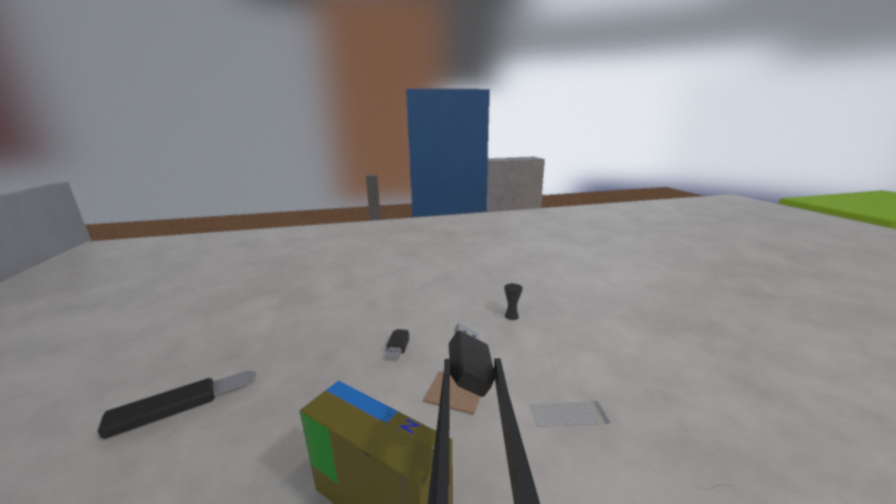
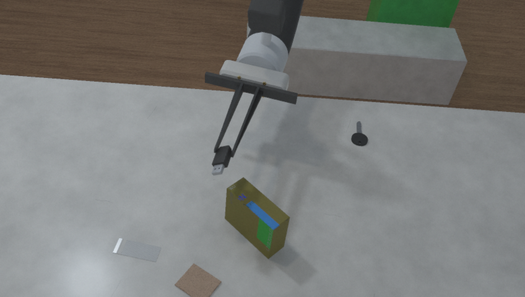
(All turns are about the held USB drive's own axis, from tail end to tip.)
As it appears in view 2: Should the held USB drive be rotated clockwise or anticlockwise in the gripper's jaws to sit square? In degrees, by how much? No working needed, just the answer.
Clockwise, 31°
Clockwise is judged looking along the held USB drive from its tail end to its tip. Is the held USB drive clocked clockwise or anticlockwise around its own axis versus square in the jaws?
Clockwise
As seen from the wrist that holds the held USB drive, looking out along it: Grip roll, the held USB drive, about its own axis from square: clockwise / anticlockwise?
Clockwise
